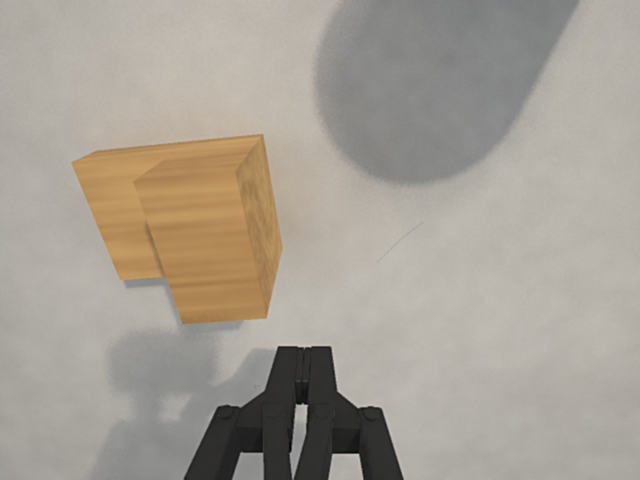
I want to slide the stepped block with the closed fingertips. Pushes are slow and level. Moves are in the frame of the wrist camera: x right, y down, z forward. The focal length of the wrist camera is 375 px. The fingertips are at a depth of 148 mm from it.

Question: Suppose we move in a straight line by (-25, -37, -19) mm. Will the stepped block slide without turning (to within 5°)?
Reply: No.

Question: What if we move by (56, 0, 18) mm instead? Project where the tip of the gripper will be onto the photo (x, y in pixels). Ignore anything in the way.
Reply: (432, 345)

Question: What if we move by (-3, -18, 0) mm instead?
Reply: (296, 313)
